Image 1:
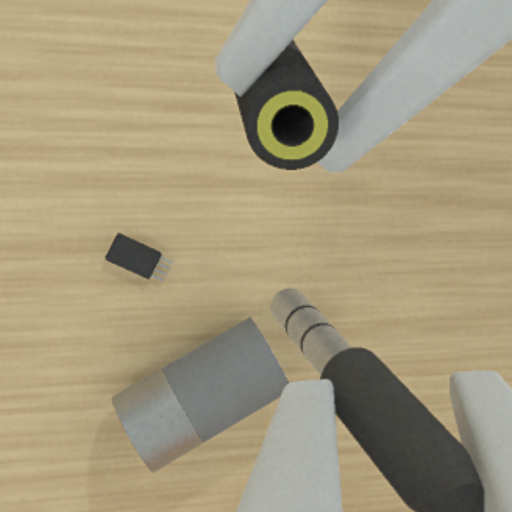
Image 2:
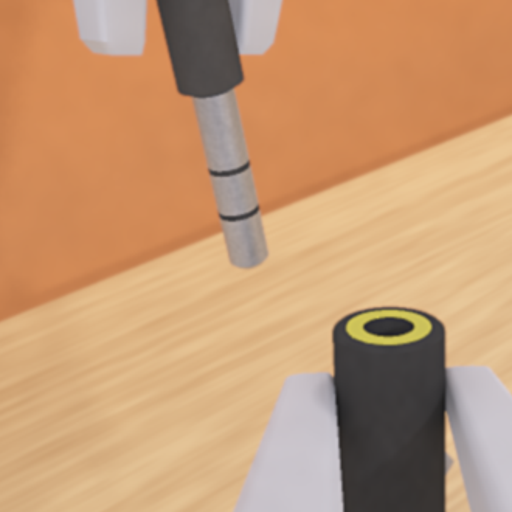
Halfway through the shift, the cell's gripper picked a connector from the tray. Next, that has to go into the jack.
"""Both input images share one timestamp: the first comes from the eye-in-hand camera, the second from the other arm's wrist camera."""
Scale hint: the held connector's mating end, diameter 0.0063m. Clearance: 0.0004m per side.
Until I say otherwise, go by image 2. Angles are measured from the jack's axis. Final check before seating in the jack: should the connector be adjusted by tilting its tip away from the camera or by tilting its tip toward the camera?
It should be adjusted by tilting its tip 9.8° toward the camera.
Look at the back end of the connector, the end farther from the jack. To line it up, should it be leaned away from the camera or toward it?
Away
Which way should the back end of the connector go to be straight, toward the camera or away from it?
Away from the camera, by 9.8°.
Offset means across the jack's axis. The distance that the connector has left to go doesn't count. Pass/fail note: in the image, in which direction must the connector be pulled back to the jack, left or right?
Right
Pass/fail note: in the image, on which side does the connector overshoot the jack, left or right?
Left
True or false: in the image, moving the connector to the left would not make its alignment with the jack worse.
False
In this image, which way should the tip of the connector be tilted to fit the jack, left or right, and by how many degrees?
Left, 7.4 degrees
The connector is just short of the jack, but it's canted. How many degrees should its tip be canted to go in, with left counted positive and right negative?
+7.4°
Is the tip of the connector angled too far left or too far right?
Too far right
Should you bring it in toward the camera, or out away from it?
In toward the camera
